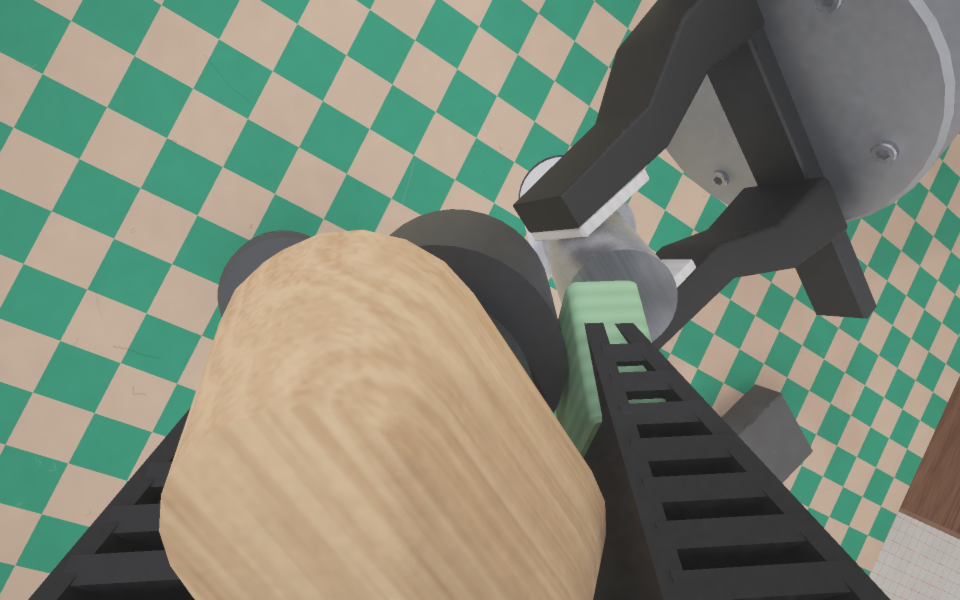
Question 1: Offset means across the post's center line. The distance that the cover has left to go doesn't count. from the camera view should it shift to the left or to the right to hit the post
to the right

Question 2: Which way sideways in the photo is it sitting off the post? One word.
left

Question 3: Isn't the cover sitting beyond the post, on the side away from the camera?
No

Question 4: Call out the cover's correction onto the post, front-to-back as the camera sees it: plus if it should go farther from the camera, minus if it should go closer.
+9 mm

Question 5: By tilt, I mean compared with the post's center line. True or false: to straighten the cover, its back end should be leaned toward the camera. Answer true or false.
false

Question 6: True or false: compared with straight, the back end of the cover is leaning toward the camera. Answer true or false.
true
